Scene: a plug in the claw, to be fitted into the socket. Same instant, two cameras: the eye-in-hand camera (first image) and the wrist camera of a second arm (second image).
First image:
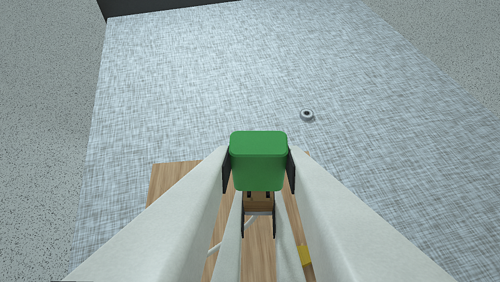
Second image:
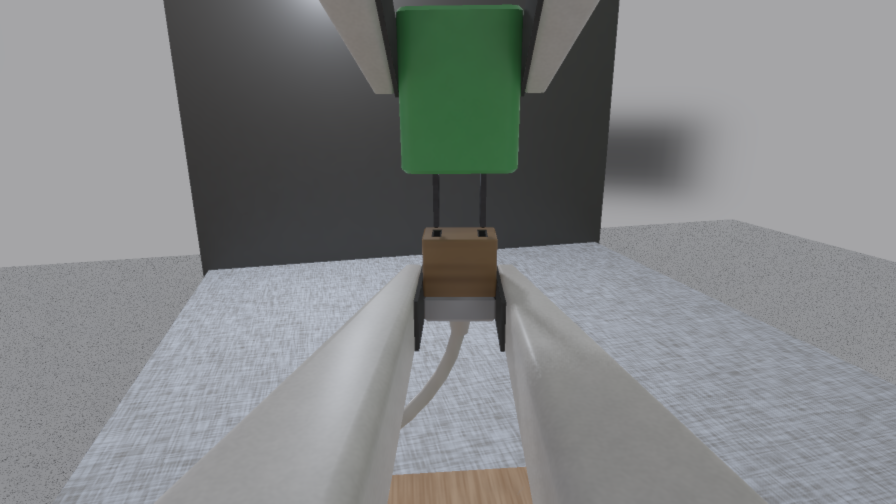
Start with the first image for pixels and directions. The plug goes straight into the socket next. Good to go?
Yes. It's lined up and straight, so push it straight in.
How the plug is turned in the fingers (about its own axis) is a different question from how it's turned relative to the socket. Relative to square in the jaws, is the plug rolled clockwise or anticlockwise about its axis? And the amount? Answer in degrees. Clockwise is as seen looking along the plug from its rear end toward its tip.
0.0°
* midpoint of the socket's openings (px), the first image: (258, 192)
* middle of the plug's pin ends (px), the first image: (258, 191)
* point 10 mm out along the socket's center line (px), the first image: (258, 185)
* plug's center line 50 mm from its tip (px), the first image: (258, 147)
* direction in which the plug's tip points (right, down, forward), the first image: [0.02, 0.60, 0.80]
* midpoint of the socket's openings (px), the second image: (459, 233)
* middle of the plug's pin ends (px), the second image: (459, 225)
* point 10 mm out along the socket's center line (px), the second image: (459, 198)
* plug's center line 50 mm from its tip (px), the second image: (459, 29)
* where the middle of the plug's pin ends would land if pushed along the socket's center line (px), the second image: (459, 233)
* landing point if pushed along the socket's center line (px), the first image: (258, 192)
